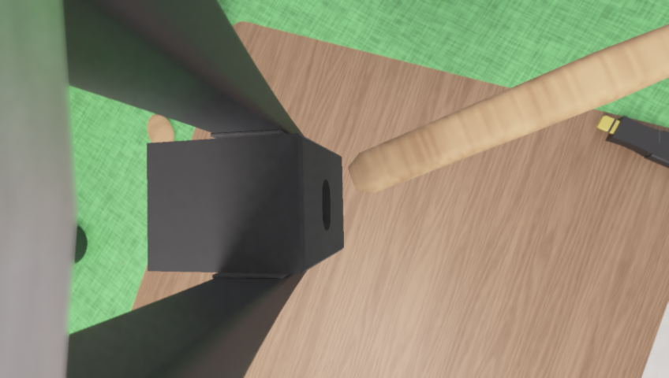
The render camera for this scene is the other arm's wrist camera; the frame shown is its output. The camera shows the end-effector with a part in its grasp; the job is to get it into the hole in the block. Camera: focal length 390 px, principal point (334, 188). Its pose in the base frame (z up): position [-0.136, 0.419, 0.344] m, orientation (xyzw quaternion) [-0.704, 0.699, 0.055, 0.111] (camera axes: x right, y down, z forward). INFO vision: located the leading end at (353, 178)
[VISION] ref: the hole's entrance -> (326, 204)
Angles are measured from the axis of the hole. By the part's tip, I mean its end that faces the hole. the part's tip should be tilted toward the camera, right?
yes

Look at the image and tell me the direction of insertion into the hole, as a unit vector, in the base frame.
[-0.03, 1.00, 0.01]

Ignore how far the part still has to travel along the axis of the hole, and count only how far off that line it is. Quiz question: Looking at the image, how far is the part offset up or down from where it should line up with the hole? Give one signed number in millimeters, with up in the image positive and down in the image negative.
+7 mm

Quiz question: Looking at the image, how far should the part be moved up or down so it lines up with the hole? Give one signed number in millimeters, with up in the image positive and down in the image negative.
-7 mm

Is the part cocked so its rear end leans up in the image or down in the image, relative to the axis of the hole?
up

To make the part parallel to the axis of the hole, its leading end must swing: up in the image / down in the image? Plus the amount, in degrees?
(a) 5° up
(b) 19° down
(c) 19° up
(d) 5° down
c

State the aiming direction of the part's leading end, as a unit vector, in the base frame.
[-0.34, 0.93, -0.15]

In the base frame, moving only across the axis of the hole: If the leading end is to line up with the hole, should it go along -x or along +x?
-x

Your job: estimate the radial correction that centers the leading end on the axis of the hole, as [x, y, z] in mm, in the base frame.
[-6.7, -0.2, -2.0]

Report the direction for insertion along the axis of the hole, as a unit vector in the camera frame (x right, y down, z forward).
[-0.97, 0.03, 0.22]

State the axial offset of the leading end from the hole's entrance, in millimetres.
8

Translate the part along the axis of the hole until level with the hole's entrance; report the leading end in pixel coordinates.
(324, 179)
